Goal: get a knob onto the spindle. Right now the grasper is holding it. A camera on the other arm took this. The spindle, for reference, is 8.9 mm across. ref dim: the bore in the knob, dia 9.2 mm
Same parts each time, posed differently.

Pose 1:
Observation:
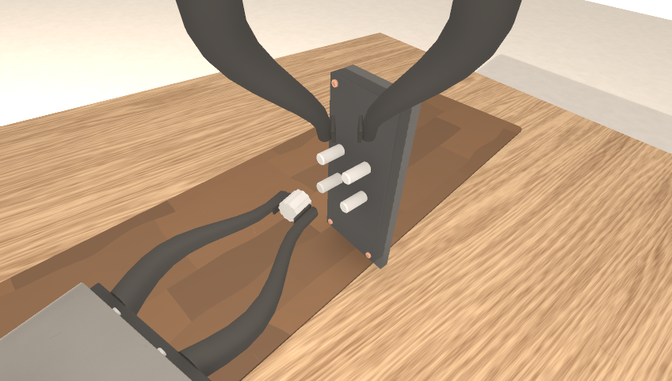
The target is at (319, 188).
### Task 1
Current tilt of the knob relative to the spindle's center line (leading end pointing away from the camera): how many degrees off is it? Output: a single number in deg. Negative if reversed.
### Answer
+11
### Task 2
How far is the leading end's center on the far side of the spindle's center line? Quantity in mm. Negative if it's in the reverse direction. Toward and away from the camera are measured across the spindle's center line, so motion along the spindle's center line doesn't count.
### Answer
+0.9
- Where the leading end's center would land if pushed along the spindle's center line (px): (319, 189)
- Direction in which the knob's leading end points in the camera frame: [0.55, -0.54, 0.64]

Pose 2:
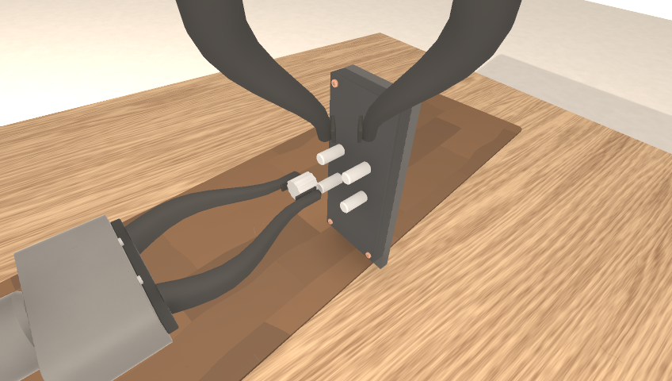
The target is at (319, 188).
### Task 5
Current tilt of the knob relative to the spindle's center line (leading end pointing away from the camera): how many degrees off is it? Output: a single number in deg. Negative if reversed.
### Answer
0
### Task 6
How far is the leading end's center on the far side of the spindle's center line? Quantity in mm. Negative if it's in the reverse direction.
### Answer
+6.0
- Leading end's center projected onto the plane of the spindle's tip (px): (311, 181)
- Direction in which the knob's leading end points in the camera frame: [0.76, -0.42, 0.50]

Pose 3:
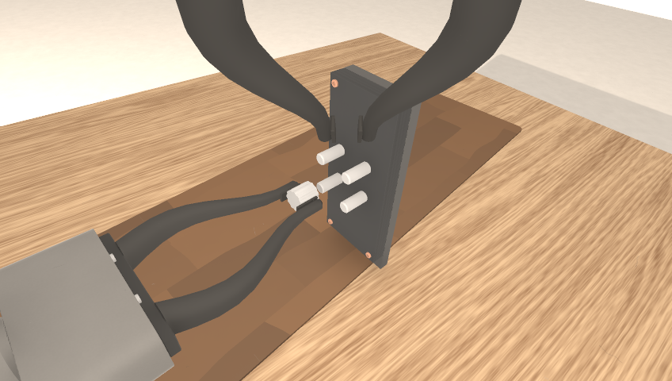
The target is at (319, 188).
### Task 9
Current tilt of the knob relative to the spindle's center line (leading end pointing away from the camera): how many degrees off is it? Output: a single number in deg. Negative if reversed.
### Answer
+4
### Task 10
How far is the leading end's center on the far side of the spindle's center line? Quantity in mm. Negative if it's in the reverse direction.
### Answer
+0.9
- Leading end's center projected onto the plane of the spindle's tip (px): (318, 187)
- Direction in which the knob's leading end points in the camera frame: [0.72, -0.42, 0.56]

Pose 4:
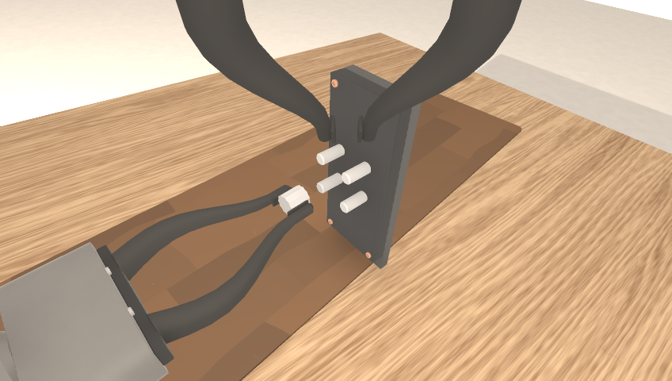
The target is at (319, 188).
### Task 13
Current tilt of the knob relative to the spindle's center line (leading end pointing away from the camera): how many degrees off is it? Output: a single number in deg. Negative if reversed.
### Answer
0
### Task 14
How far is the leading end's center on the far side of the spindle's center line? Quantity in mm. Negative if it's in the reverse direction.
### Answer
+6.9
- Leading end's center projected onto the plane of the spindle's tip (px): (314, 188)
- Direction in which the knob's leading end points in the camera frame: [0.73, -0.46, 0.51]

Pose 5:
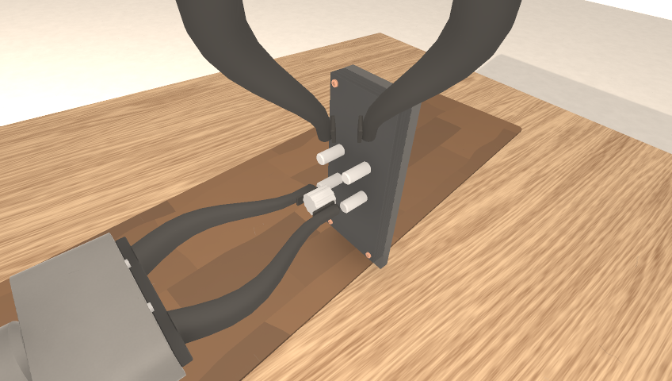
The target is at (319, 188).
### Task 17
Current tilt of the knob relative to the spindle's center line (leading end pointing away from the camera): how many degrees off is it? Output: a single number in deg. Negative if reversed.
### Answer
-1
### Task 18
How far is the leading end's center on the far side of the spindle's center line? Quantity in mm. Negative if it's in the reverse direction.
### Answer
-11.1
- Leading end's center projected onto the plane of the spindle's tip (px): (330, 194)
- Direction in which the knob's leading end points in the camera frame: [0.78, -0.40, 0.49]
